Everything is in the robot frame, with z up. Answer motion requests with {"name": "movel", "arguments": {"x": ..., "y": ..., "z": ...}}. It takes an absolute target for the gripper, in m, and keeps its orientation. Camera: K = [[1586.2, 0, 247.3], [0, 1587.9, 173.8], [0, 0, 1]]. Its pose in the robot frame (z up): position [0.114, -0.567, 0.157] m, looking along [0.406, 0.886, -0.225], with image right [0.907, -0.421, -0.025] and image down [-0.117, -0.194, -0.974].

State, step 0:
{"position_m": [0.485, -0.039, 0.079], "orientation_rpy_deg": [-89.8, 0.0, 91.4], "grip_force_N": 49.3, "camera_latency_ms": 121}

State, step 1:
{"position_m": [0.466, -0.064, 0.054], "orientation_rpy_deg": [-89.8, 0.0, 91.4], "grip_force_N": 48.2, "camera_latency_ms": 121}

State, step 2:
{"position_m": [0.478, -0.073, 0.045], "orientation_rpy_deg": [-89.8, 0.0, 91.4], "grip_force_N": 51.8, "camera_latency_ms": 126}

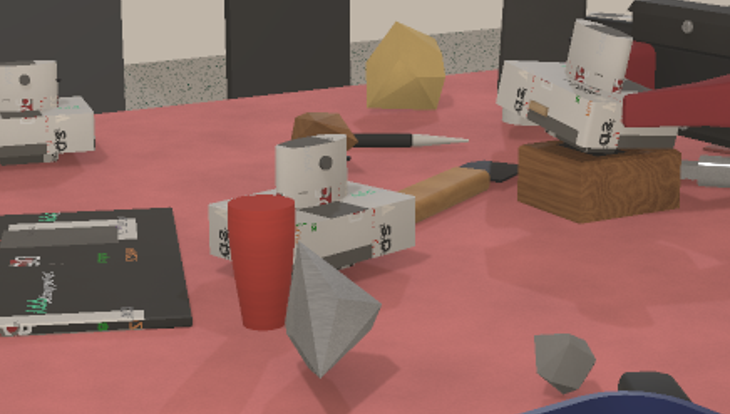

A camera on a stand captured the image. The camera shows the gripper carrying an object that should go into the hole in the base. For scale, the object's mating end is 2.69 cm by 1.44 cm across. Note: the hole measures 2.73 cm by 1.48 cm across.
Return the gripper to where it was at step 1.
{"name": "movel", "arguments": {"x": 0.466, "y": -0.064, "z": 0.054}}
